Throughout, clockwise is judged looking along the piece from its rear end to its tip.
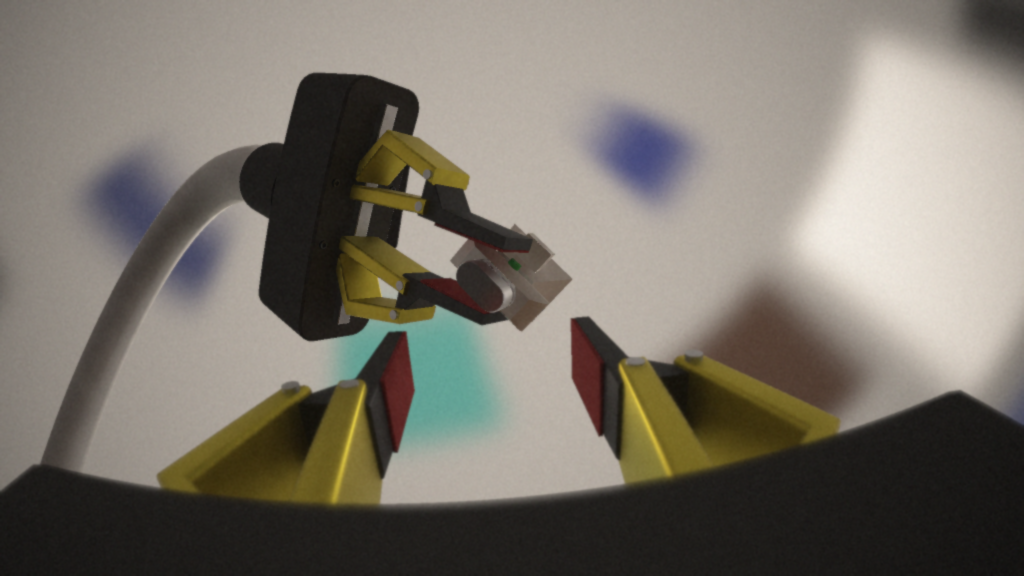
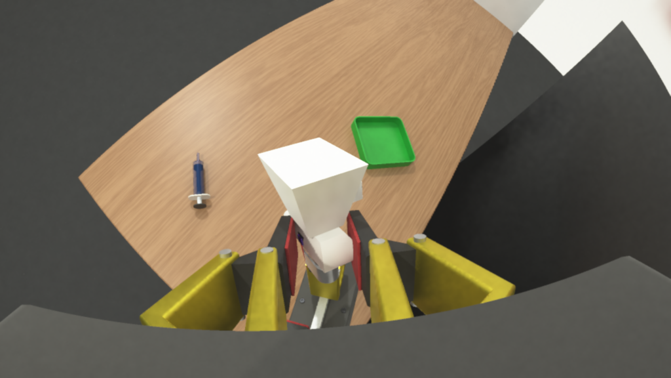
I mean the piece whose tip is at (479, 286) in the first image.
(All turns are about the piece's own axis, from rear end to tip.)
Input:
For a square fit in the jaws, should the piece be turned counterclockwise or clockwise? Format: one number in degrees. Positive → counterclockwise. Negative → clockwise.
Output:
-25
